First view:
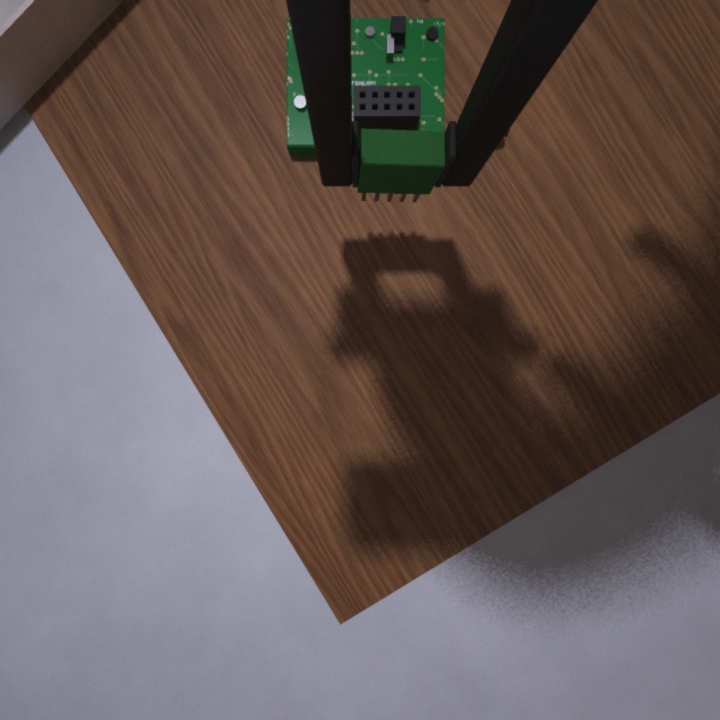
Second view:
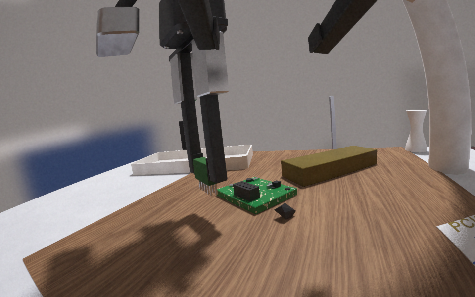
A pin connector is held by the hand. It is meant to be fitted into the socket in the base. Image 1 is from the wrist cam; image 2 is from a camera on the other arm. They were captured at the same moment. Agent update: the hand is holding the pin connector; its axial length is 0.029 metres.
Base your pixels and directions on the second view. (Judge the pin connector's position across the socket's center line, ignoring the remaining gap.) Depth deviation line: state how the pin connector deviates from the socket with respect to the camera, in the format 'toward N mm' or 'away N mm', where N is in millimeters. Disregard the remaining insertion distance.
toward 21.1 mm
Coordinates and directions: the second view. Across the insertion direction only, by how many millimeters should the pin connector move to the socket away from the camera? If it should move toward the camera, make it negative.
+21.1 mm
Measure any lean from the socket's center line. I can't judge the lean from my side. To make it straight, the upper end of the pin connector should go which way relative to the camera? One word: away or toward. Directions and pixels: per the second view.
away
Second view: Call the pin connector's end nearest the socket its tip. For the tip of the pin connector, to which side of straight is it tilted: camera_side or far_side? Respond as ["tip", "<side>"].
["tip", "far_side"]
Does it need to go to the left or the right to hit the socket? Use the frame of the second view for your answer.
right
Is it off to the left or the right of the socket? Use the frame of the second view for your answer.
left
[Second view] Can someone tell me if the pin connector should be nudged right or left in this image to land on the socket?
It should be nudged right.
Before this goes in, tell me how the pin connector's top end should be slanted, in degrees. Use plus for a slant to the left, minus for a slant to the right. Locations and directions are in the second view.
+2°
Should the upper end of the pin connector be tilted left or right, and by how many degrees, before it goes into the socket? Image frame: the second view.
Left, 2 degrees
